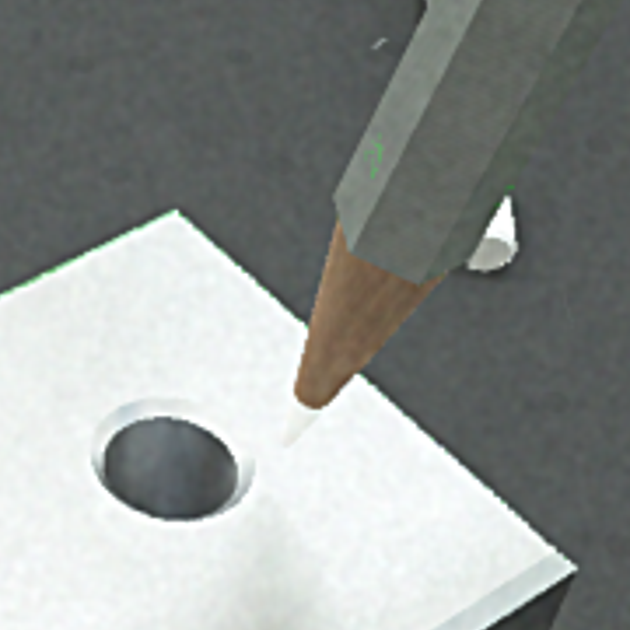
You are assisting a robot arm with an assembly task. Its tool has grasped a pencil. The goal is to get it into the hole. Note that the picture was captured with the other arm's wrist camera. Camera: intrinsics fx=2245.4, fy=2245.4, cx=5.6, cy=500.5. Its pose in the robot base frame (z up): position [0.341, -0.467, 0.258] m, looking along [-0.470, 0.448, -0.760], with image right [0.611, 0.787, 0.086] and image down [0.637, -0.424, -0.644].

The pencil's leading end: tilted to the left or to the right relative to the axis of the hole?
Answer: Left

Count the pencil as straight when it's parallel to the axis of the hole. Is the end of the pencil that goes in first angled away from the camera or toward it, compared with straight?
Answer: away

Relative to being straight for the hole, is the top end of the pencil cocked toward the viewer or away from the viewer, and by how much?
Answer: Toward the viewer, 2°

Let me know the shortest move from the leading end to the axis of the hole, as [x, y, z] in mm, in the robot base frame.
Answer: [-6.3, -4.7, 0.0]

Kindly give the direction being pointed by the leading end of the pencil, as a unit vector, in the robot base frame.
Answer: [-0.14, -0.07, -0.99]

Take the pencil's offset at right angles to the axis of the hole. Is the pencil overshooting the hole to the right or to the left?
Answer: right

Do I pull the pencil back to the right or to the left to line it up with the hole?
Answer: left

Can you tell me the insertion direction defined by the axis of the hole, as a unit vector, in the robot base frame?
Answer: [0.00, 0.00, -1.00]

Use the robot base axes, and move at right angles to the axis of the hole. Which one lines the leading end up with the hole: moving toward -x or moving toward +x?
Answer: -x

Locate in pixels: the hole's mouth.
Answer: [172, 458]

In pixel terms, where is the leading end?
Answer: [285, 442]

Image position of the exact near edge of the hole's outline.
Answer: [159, 508]

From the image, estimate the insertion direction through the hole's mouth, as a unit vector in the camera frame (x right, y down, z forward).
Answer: [-0.09, 0.64, 0.76]

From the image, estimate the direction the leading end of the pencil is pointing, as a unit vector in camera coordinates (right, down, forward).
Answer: [-0.22, 0.58, 0.79]

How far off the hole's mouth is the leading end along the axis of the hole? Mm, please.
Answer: 4.8 mm

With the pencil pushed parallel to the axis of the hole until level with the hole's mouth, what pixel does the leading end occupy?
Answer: [274, 484]

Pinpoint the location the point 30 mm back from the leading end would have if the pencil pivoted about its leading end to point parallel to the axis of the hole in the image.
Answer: [372, 125]
